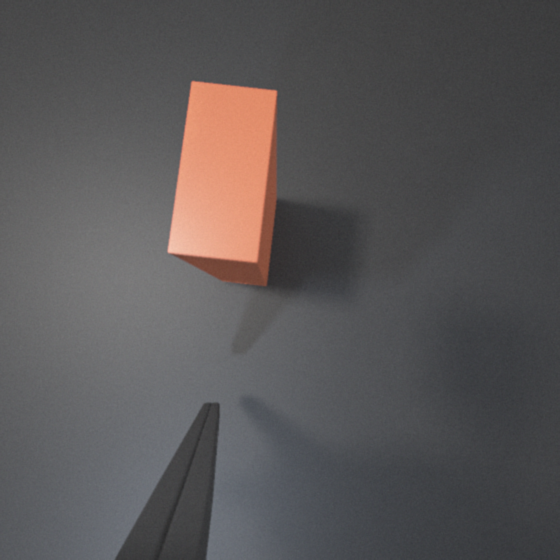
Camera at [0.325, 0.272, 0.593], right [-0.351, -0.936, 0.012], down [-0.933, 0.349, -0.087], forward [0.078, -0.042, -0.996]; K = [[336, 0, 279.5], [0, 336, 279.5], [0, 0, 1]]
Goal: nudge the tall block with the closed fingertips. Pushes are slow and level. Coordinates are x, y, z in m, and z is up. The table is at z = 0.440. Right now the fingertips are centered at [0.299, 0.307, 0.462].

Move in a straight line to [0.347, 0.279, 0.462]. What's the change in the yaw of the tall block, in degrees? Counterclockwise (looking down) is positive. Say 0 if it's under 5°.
0
